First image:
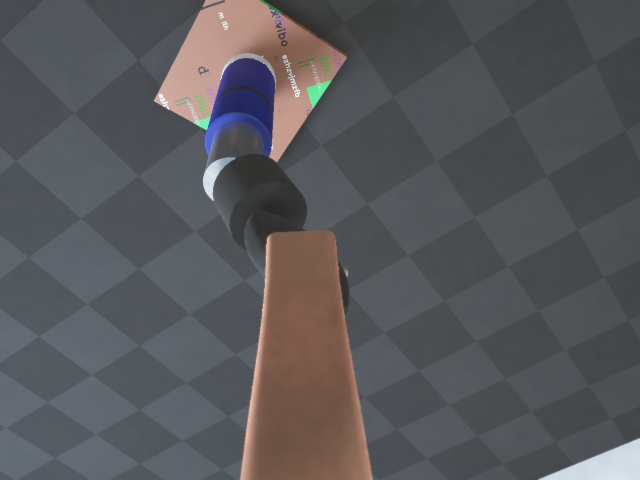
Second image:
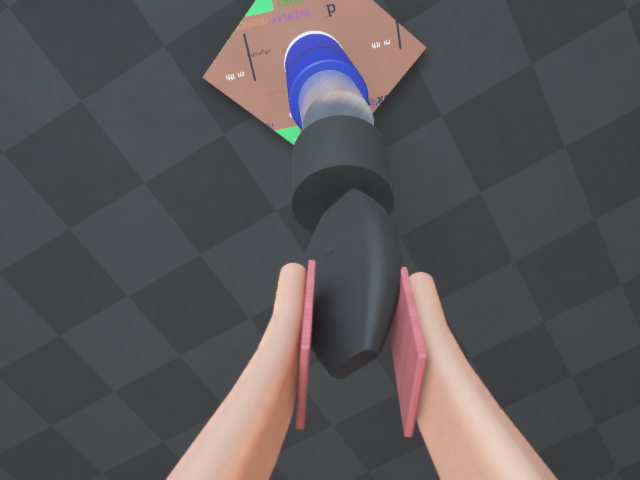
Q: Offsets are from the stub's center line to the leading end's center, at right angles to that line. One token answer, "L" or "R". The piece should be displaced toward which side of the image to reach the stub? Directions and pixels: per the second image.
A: R
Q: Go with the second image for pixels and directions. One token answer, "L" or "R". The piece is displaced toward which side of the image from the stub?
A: L
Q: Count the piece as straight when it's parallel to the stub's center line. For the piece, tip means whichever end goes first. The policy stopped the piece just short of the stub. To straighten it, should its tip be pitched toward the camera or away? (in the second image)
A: Its tip should be pitched away from the camera.
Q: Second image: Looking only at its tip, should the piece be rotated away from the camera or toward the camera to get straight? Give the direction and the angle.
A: Away from the camera, 19°
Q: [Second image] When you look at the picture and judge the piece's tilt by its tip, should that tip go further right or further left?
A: The tip should go further left.
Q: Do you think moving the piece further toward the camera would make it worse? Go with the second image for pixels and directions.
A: No
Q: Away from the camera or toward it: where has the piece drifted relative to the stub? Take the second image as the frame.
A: Away from it
